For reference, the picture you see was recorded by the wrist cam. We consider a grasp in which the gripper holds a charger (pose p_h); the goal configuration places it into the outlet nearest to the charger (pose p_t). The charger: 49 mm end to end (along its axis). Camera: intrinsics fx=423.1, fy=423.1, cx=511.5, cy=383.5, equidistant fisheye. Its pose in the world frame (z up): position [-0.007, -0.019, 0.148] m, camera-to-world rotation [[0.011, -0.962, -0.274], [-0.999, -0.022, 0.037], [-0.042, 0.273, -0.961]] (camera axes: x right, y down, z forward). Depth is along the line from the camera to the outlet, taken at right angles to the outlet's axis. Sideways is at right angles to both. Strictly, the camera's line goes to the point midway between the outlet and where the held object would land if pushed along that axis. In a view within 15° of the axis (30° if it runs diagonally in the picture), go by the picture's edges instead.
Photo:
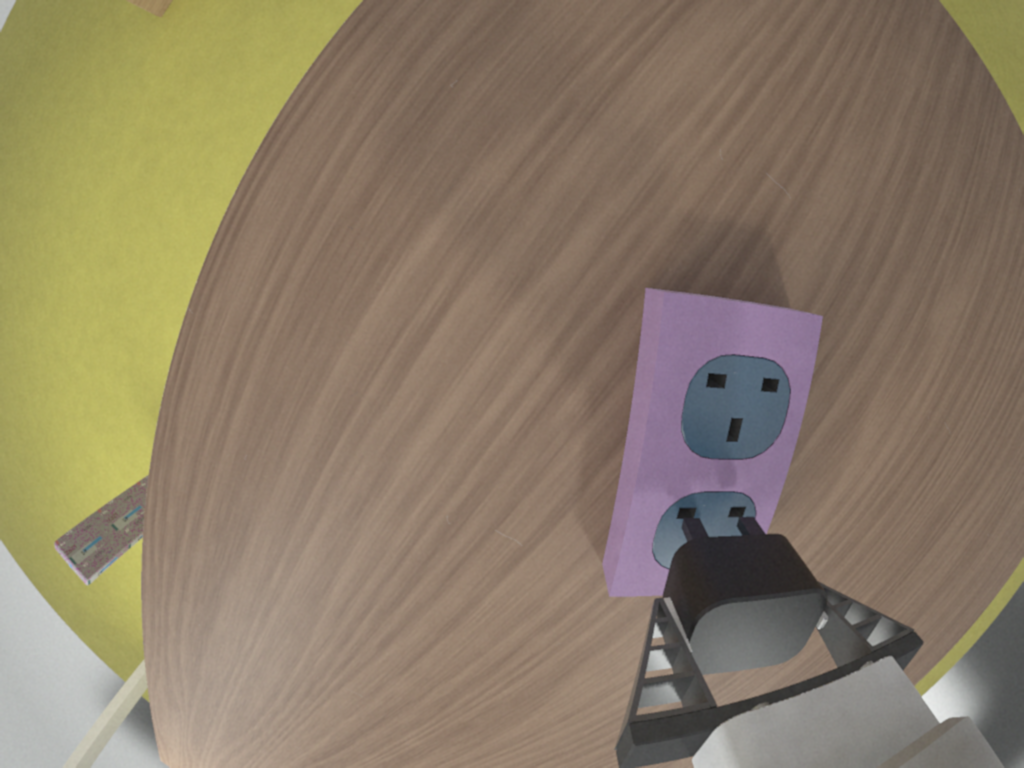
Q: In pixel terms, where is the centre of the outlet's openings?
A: (706,533)
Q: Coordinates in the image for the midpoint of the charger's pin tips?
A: (712,542)
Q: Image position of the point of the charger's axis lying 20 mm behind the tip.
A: (728,576)
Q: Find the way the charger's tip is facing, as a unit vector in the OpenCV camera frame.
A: [0.12, -0.24, 0.96]
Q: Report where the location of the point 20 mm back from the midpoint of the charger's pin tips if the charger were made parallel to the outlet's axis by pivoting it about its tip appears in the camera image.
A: (732,576)
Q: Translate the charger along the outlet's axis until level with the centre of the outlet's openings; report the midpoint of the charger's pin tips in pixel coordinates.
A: (705,531)
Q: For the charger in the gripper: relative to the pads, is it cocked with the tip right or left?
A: right
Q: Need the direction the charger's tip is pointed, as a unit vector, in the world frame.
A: [-0.03, -0.08, -1.00]
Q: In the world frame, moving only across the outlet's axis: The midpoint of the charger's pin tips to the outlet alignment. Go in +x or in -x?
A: -x
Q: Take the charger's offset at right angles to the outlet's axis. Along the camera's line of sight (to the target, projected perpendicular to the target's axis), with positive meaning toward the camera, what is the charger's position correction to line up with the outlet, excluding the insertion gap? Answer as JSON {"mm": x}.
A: {"mm": -1.1}
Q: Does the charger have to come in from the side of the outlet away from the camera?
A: No
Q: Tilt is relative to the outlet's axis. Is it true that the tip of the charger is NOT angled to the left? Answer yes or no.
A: yes
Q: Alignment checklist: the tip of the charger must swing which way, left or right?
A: left
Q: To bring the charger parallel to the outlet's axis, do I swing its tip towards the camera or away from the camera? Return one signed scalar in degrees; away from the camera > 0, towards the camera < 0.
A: -4
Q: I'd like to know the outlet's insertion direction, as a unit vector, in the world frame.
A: [0.00, 0.00, -1.00]
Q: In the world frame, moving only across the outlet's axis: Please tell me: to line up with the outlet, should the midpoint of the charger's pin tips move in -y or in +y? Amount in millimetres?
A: 0.5 mm -y
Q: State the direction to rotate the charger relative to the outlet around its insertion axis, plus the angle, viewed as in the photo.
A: clockwise, 3°
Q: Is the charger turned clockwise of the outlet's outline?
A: No.
